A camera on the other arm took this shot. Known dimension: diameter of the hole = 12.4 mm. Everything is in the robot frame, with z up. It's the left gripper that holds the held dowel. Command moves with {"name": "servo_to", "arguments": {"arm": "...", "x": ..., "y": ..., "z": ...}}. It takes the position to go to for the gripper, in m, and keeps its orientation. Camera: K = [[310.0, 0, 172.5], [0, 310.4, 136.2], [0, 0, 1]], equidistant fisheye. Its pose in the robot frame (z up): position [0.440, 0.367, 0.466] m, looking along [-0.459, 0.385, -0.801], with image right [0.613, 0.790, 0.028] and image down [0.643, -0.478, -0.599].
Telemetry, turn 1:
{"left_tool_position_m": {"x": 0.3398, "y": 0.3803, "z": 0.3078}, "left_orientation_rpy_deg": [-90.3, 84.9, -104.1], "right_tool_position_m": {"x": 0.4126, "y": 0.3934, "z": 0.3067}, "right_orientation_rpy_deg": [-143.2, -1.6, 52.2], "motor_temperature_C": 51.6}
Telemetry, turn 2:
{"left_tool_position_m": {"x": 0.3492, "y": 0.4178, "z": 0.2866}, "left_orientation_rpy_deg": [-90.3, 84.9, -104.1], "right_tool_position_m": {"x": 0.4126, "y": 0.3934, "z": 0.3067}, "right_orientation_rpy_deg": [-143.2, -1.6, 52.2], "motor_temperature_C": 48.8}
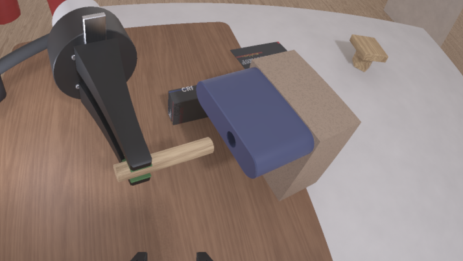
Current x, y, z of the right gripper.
{"x": 0.4126, "y": 0.3934, "z": 0.3067}

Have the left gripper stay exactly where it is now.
{"name": "servo_to", "arguments": {"arm": "left", "x": 0.3492, "y": 0.4178, "z": 0.2866}}
